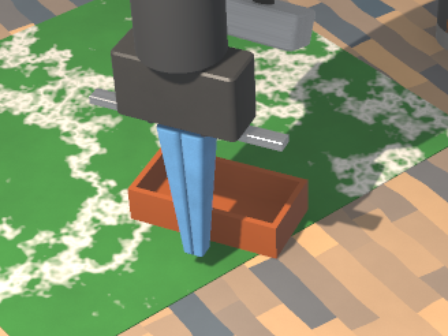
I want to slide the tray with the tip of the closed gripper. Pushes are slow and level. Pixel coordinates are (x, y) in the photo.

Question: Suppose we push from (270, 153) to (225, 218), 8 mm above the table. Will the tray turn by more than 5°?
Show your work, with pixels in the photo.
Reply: In the photo, it goes mostly down.
The center of mass is at (218, 203).
The push's line passes right of the center of mass.
Pushing down, right of the center of mass, turns it clockwise.
Answer: Yes
